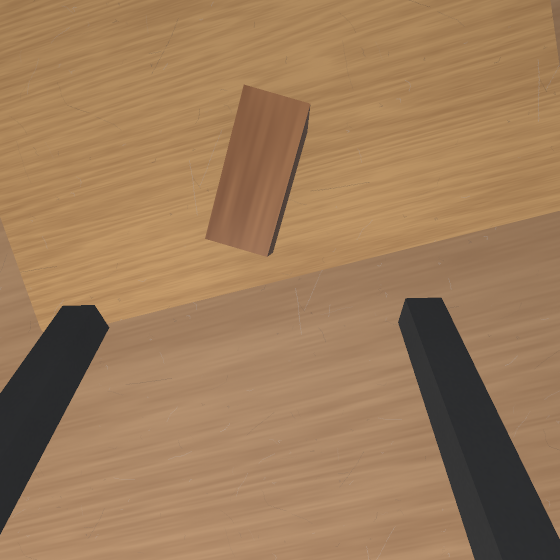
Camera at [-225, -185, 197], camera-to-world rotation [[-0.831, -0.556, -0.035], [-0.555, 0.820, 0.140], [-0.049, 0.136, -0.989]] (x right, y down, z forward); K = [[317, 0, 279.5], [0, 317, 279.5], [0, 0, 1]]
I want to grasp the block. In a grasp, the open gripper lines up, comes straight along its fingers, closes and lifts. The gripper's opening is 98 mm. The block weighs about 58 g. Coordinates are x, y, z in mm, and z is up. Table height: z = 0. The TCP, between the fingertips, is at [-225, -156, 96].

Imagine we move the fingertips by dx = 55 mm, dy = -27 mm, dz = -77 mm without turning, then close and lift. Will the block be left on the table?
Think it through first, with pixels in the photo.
Open fingertips: [124, 187] and [300, 180]
Their height above the table: 19 mm
Way in: clear.
The fingers overlap it by 31 mm from their tips.
Width at the pads: 37 mm
Once gripped, the pads press on it head-on.
Weight: about 58 g
Center of mass: [260, 181]
The pads can hold that.
Answer: No

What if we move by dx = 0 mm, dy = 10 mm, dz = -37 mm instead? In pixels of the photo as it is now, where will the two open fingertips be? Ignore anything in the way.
[142, 311] and [359, 307]

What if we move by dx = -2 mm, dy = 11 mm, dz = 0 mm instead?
[94, 343] and [386, 338]

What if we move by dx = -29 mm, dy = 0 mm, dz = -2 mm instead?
[178, 358] and [469, 354]

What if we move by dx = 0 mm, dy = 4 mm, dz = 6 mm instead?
[87, 327] and [399, 322]

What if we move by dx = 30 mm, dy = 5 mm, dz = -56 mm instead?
[114, 262] and [307, 257]

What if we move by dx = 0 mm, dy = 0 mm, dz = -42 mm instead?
[157, 292] and [370, 287]

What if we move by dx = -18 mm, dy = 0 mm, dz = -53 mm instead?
[197, 308] and [395, 304]

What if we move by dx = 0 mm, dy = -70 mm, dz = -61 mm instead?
[244, 171] and [446, 162]
